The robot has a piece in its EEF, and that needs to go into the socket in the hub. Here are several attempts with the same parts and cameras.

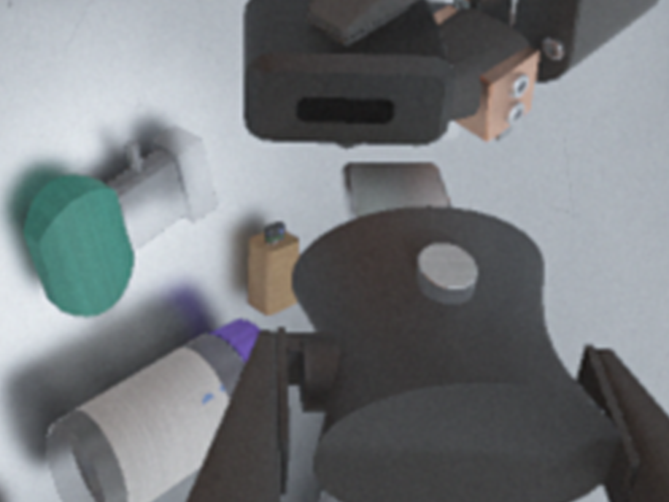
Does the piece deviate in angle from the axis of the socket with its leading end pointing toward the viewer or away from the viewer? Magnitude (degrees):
2° toward
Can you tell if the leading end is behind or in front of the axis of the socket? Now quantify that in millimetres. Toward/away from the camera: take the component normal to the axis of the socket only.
7.1 mm behind
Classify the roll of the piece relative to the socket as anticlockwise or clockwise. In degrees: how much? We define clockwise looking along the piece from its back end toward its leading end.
0°
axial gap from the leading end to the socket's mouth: 9.9 mm

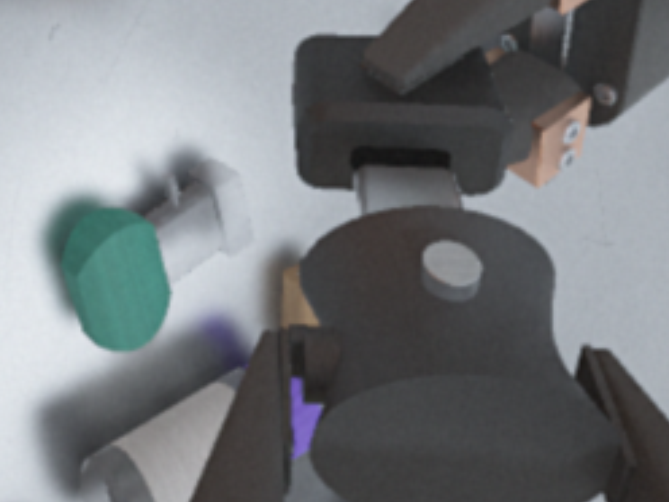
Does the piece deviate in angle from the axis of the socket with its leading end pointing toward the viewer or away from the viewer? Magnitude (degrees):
0°
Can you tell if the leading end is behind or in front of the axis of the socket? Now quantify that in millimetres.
0.0 mm
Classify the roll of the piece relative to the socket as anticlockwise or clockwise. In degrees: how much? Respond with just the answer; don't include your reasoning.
0°
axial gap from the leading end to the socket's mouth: 4.9 mm

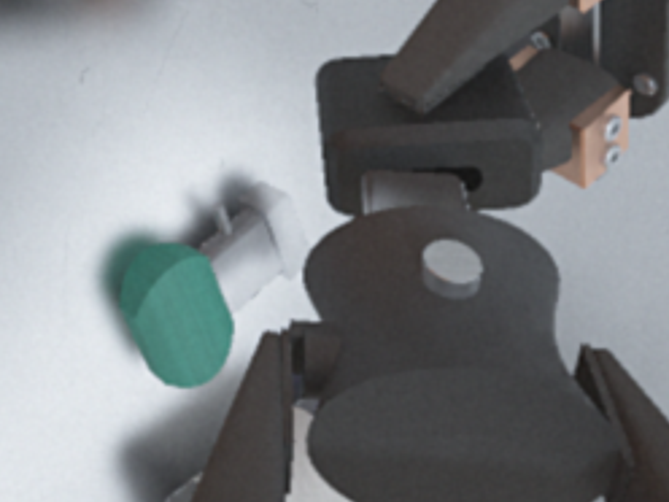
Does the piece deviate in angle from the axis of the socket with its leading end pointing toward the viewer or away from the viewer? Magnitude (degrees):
2° away
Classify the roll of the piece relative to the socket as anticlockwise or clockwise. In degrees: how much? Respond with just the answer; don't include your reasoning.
7° clockwise
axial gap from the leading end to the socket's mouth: 0.7 mm
